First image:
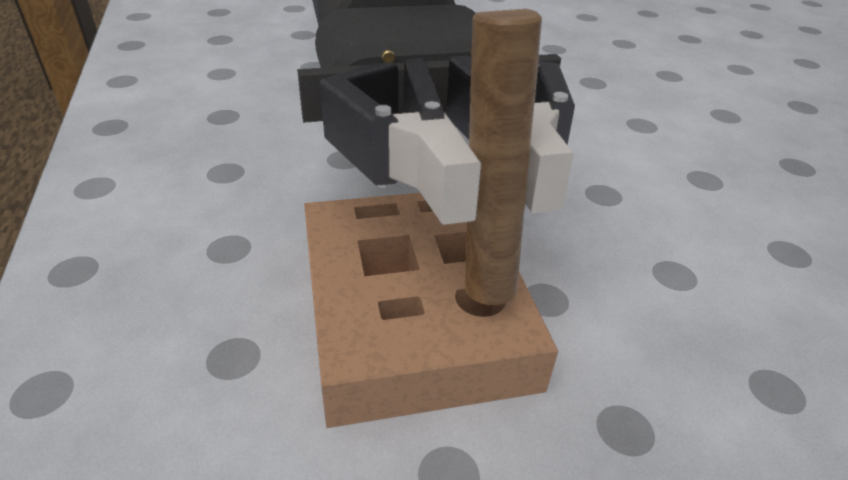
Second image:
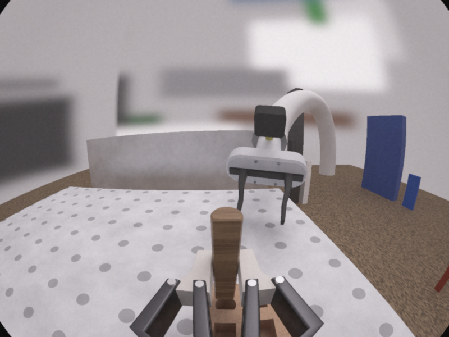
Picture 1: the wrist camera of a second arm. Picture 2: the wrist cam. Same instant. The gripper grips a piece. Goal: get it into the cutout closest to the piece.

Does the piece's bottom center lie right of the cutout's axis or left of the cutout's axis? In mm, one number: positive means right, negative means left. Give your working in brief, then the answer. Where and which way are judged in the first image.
Bottom at (490, 290), cutout at (480, 297)
Gap along the axis ≈ 8.4 mm
Pushed straight in, it lands at (488, 308)
Its miss has a component of 8.8 px right
Scale that way ≈ 2.99 px/mm
Offset = 8.8 / 2.99 = 2.9 mm
Answer: 2.9
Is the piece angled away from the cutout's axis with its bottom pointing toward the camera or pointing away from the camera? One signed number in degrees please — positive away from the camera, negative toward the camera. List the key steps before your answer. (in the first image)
If it were straight, the piece would be seen about 46° from end-on
It's seen about 52° from end-on
Its top leans 52 - 46 = 6° away from the camera, so its bottom points toward the camera
Answer: -6
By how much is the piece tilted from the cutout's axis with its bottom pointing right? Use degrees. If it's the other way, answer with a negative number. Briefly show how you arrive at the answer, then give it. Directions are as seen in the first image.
Bottom at (490, 290)
50 mm back along its center line: (499, 147)
If it were straight, that would be at (512, 157)
The difference has a component of 14.4 px left
At about 3.7 px/mm, that's 14.4 / 3.7 = 3.9 mm
Its top leans asin(3.9 / 50) = 4° that way, so its bottom points right
Answer: 4
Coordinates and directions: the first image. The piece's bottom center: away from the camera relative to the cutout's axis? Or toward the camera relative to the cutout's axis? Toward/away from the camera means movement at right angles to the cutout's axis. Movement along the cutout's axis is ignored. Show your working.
The first image: bottom at (490, 290), cutout at (480, 297)
The second image: bottom at (224, 294), cutout at (225, 304)
Let g be the gap along the axis, d the offset away from the first image's camera, and s the offset to the right in the first image
s ≈ 3.0 mm
In the first image it looks 2.8 mm out along the axis: 0.71 g + 0.71 d - 0.01 s = 2.8
In the second image it looks 8.9 mm out along the axis: 0.53 g - 0.77 d + 0.36 s = 8.9
Solving: g = 8.4 mm, d = -4.4 mm
Answer: toward
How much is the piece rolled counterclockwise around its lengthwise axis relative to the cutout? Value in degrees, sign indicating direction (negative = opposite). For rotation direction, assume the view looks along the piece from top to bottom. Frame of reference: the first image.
2
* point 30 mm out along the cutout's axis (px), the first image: (490, 228)
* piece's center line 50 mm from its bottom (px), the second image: (225, 258)
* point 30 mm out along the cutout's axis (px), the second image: (225, 284)
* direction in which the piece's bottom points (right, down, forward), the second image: [-0.02, 0.94, 0.33]
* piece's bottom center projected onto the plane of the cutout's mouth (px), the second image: (224, 300)
